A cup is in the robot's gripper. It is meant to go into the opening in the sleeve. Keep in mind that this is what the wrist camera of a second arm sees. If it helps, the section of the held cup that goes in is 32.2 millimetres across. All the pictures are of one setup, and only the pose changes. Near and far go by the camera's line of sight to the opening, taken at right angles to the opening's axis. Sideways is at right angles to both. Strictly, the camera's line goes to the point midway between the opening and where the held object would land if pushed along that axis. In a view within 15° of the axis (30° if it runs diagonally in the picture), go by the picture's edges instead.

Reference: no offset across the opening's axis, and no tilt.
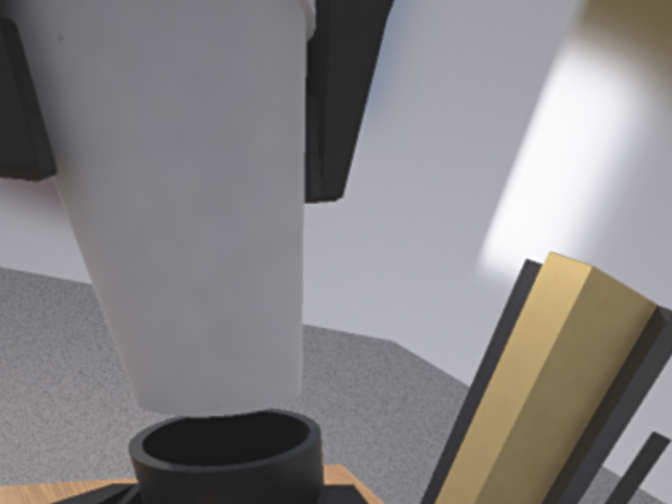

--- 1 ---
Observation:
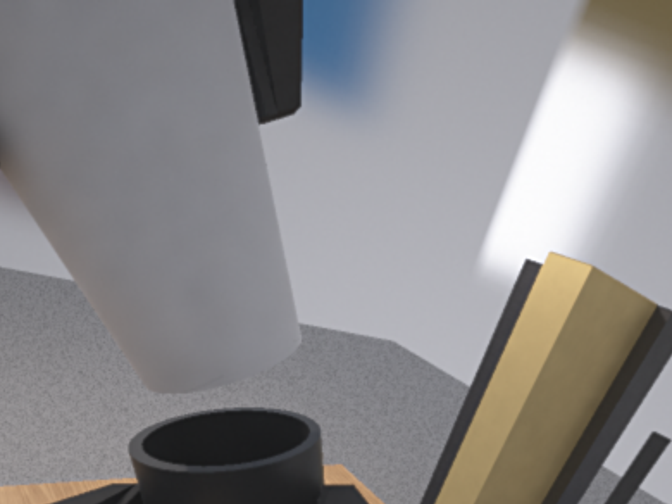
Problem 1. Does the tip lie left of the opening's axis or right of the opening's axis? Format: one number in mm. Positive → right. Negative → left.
1

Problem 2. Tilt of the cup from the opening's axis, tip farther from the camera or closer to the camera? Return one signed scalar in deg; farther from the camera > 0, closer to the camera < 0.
6
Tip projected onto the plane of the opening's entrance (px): (236, 431)

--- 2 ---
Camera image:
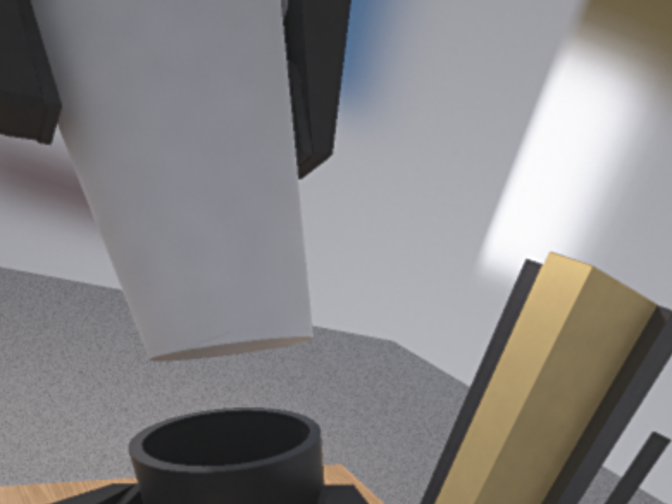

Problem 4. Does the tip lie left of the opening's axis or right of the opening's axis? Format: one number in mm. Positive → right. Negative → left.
4

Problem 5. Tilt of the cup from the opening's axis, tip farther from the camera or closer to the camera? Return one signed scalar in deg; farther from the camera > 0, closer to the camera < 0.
-14
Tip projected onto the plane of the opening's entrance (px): (246, 429)

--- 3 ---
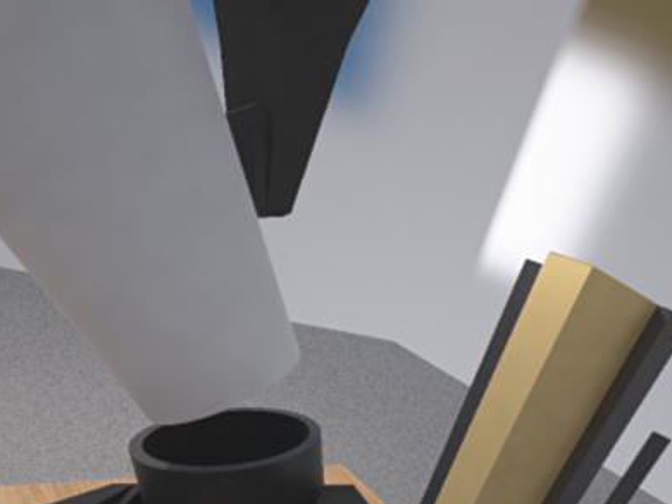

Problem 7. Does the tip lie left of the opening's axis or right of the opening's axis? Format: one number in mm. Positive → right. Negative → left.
1

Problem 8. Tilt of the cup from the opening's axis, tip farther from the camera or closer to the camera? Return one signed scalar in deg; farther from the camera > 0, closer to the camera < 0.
2
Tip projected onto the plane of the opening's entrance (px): (233, 437)

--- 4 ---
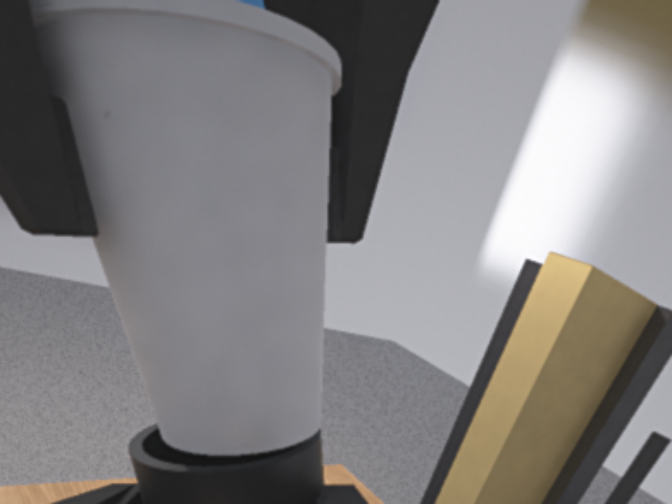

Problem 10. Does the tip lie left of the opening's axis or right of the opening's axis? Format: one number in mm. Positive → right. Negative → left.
3

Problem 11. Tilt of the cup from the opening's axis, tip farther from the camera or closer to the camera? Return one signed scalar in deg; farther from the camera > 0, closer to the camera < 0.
0
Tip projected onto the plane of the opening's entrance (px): (245, 435)

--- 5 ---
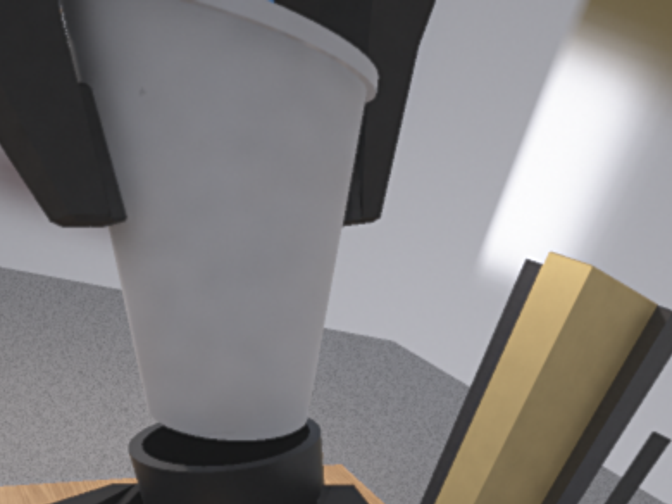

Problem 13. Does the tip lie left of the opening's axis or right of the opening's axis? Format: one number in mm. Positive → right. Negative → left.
1

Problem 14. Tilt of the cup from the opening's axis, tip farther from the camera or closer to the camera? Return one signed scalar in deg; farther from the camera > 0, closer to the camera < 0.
5
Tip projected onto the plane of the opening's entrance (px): (235, 430)

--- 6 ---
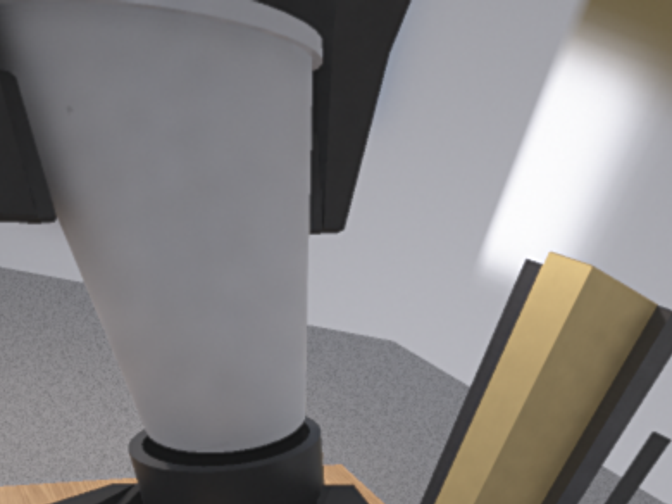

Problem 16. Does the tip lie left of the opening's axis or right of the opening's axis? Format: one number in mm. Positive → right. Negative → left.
0

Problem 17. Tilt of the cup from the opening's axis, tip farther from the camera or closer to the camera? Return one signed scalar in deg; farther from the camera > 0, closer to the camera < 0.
6
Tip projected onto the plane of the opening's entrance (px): (231, 433)
